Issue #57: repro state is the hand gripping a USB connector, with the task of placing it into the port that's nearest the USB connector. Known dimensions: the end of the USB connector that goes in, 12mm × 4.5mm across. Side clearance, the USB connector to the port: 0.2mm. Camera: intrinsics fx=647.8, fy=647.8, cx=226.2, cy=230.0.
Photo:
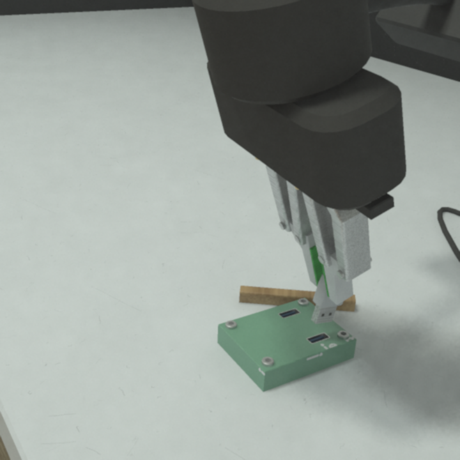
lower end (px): (321, 320)
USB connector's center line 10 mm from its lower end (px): (326, 305)
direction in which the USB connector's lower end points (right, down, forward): [-0.21, 0.89, 0.41]
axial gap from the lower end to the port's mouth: 11.7 mm
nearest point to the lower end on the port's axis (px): (320, 321)
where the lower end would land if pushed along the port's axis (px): (319, 337)
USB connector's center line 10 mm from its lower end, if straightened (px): (323, 305)

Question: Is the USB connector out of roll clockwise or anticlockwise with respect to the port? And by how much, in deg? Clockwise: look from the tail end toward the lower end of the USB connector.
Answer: clockwise, 2°

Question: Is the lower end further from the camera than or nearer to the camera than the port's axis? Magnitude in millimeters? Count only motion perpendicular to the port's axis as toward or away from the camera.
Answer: further, 0.5 mm

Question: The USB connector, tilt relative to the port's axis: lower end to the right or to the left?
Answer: left

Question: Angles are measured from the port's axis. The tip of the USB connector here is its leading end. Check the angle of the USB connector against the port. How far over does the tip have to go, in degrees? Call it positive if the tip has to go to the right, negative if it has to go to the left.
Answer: +10°
